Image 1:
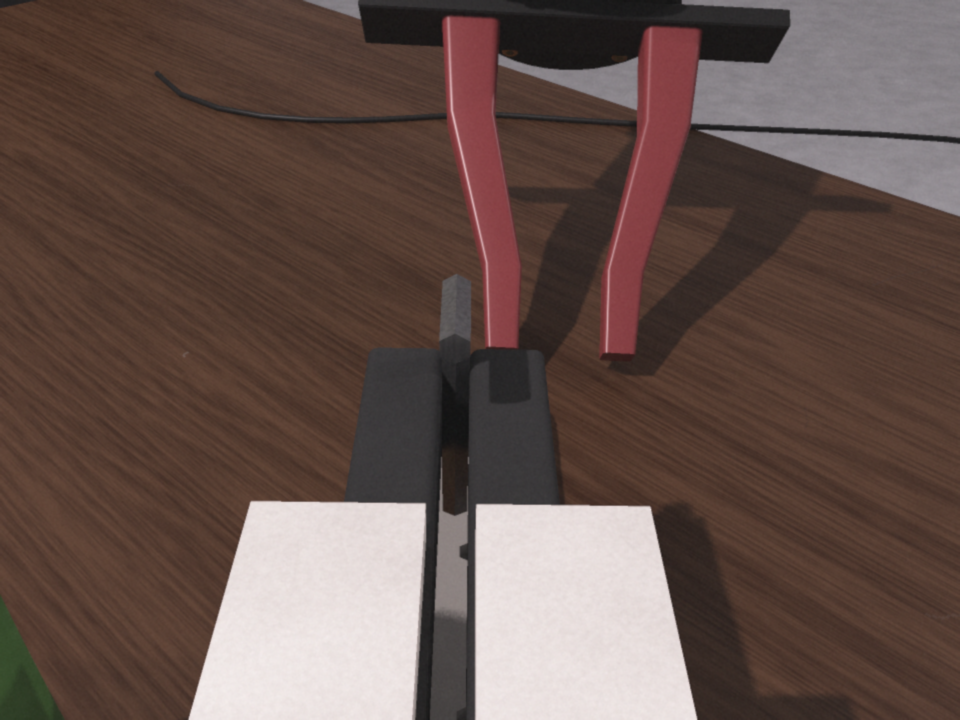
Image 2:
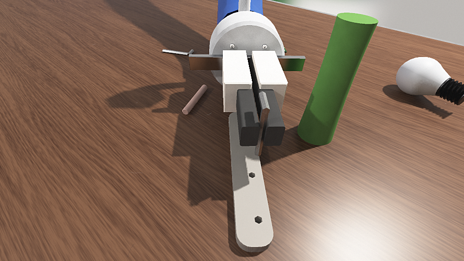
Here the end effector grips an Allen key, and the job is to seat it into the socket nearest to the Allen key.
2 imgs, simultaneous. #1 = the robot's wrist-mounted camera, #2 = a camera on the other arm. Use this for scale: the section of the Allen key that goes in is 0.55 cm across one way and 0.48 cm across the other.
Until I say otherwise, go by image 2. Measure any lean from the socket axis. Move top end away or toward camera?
away

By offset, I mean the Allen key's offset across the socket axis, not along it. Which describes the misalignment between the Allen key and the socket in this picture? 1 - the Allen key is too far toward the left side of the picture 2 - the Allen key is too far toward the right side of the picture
2

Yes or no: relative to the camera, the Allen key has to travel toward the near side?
Yes
